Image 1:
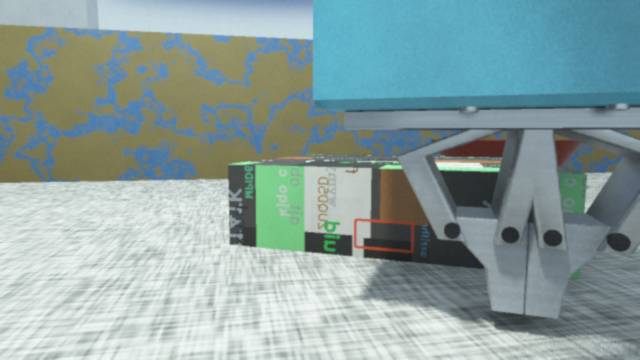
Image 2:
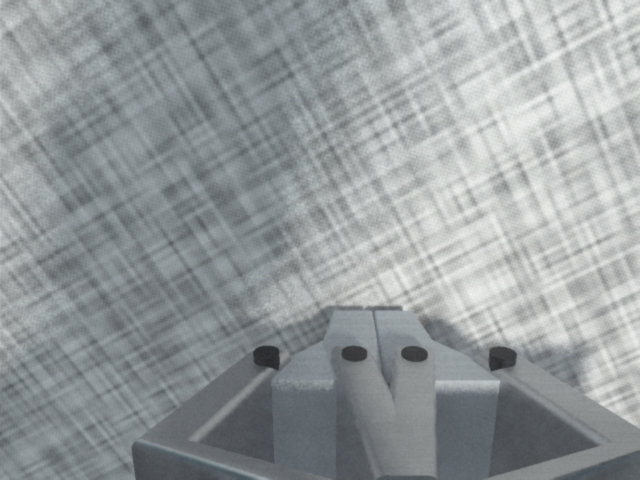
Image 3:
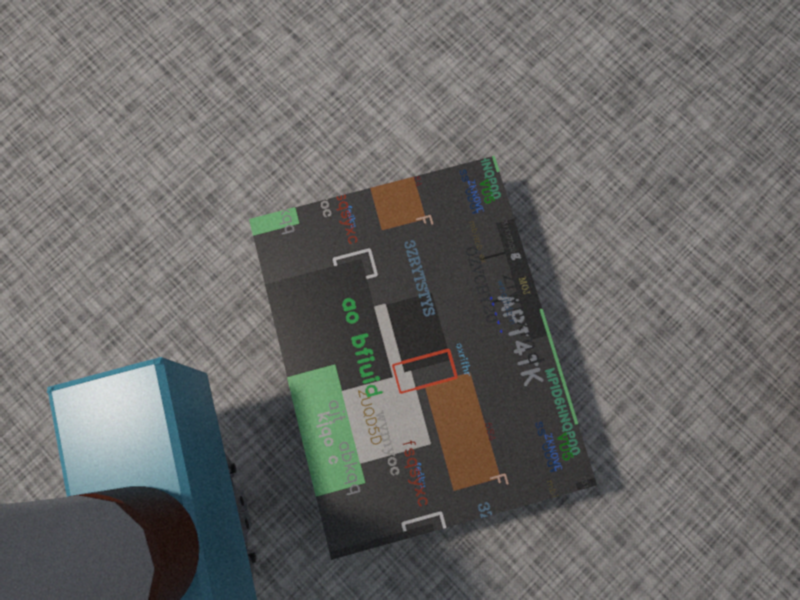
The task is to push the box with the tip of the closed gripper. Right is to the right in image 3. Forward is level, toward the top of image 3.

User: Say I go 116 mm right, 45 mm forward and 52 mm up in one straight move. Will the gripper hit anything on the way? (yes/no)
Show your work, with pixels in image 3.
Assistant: Path of the gripper's tip: (226, 515) to (477, 417)
Height above the table: 6 mm to 59 mm
After 37 mm, a finger hits the box at (323, 528).
Answer: yes
